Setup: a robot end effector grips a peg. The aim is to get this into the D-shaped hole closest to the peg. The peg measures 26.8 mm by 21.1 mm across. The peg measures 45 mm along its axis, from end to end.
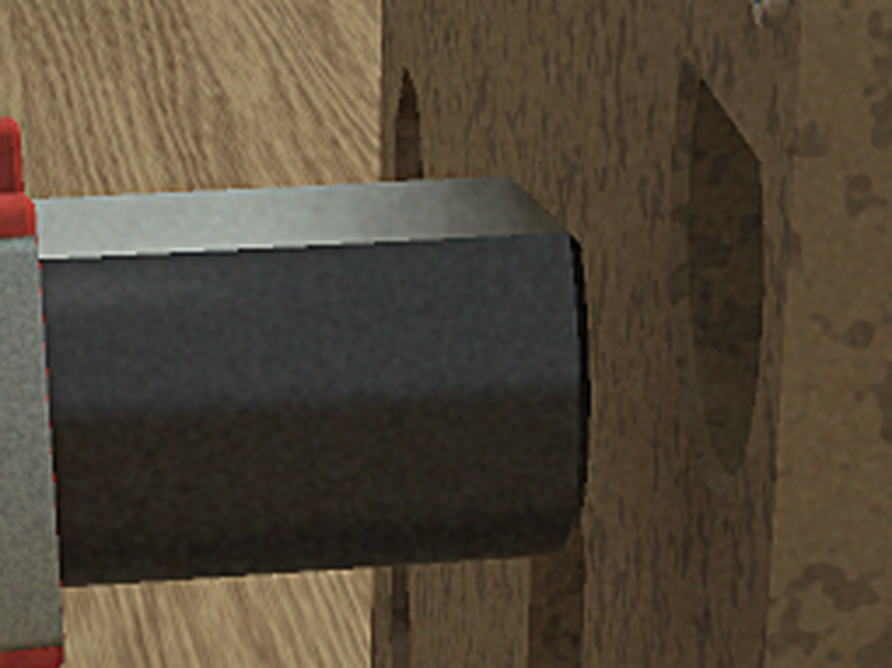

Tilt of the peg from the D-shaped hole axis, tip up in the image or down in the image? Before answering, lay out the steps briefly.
Tip at [553, 329]
20 mm back along its center line: [215, 348]
If it were straight, that would be at [214, 335]
The difference has a component of 13.1 px down in the image
At about 17.13 px/mm, that's 13.1 / 17.13 = 0.8 mm
Its tail end leans asin(0.8 / 20) = 2° that way, so its tip points up in the image
So: Up
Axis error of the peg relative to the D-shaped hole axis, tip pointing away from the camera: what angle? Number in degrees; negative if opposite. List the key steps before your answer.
If it were straight, the peg would be seen about 82° from end-on
It's seen about 81° from end-on
Its tail end leans 82 - 81 = 1° towards the camera, so its tip points away from the camera
So: 1
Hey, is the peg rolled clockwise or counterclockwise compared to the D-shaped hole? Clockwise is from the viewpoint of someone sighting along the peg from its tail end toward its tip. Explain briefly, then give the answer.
Across its tip, its midline runs from [549, 166] to [557, 489]
Matched to the D-shaped hole, that would run from [553, 171] to [553, 482]
So it's rolled about 9° counterclockwise
So: Counterclockwise
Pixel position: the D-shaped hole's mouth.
[713, 247]
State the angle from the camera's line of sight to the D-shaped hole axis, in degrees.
79°
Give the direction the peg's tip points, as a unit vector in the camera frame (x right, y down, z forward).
[0.99, -0.06, 0.15]
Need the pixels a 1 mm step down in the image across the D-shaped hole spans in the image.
16.9
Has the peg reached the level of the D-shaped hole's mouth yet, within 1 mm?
No
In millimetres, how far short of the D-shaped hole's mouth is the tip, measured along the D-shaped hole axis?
9.4 mm
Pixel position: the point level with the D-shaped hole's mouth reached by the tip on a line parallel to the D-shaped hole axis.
[708, 327]
